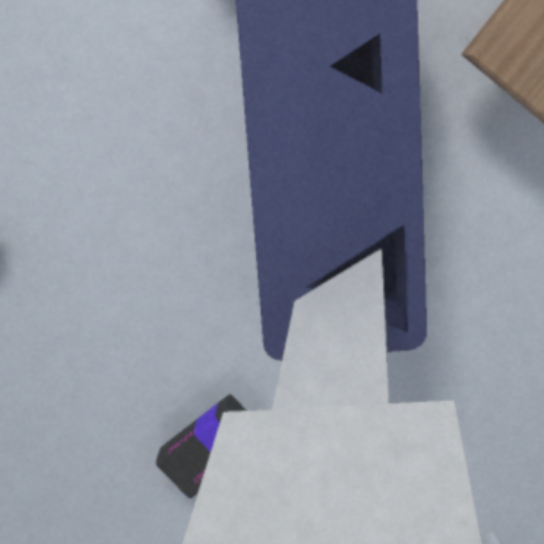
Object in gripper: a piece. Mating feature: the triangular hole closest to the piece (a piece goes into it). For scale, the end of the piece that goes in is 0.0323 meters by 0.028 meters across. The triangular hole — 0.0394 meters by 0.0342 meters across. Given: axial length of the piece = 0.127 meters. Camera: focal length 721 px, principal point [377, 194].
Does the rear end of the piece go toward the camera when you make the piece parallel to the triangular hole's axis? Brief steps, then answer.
Tip at [354, 296]
50 mm back along its center line: [350, 387]
If it were straight, that would be at [368, 365]
The difference has a component of 17.5 px away from the camera
At about 3.71 px/mm, that's 17.5 / 3.71 = 4.7 mm
Its rear end leans asin(4.7 / 50) = 5° that way, so its tip points toward the camera
So: yes
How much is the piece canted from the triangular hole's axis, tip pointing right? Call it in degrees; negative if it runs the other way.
7
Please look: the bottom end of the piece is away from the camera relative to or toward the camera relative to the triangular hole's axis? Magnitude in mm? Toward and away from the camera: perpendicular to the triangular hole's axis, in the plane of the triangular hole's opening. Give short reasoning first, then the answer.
Tip at [354, 296], triangular hole at [373, 282]
Gap along the axis ≈ 19.8 mm
Pushed straight in, it lands at [350, 276]
Its miss has a component of 11.8 px toward the camera
Scale that way ≈ 2.77 px/mm
Offset = 11.8 / 2.77 = 4.3 mm
So: toward, 4.3 mm
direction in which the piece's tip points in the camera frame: [-0.01, -0.32, 0.95]
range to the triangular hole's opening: 25.0 cm
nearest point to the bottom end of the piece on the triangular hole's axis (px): [380, 302]
